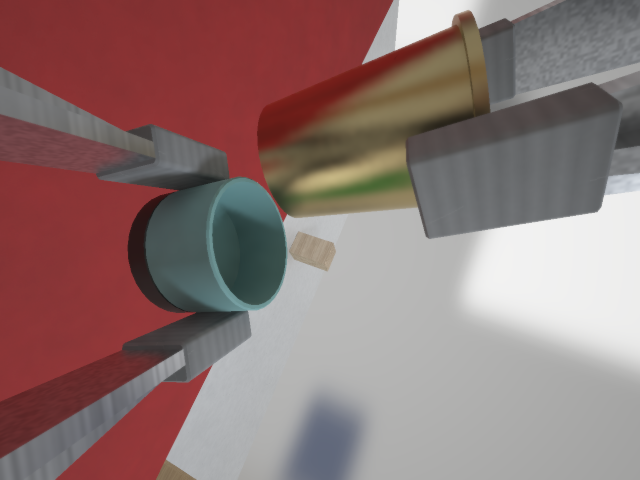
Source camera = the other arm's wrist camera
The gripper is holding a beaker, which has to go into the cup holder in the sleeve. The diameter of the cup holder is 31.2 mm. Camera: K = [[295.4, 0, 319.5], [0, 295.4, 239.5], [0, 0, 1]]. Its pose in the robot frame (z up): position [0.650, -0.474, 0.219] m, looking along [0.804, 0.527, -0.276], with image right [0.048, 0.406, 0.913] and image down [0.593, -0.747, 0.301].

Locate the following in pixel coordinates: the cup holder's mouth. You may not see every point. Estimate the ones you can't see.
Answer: [256, 242]
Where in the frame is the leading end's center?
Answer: [289, 162]
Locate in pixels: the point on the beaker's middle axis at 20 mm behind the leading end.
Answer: [365, 144]
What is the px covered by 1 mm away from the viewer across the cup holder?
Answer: 2.3
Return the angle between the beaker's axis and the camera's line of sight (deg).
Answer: 65
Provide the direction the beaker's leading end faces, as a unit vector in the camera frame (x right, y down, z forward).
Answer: [-0.92, 0.12, 0.37]
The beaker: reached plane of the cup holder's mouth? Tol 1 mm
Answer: No
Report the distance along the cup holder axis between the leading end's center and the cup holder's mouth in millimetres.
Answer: 10.1 mm
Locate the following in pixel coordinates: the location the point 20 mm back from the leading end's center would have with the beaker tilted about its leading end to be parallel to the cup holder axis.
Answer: [365, 144]
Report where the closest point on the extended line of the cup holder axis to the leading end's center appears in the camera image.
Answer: [290, 237]
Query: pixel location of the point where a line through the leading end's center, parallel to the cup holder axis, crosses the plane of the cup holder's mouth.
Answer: [256, 170]
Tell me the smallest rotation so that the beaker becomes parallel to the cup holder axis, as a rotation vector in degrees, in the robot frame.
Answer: [0, 0, 0]
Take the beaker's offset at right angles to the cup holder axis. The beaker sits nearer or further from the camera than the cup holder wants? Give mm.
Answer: Further, 7.6 mm.
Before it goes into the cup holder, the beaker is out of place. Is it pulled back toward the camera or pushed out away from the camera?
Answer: Pushed out
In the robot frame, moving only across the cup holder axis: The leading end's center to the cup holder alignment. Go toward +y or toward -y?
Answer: -y
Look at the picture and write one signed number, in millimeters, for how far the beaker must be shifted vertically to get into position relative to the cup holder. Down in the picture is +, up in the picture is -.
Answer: +18.3 mm
